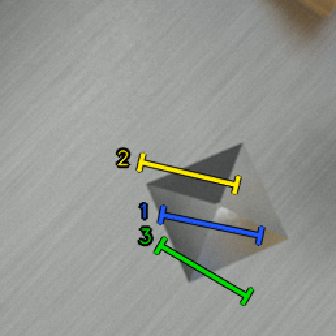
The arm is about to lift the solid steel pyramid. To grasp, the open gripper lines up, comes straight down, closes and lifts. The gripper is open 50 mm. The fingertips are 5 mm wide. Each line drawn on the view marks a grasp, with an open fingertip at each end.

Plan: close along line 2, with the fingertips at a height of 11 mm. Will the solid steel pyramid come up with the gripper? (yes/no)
no
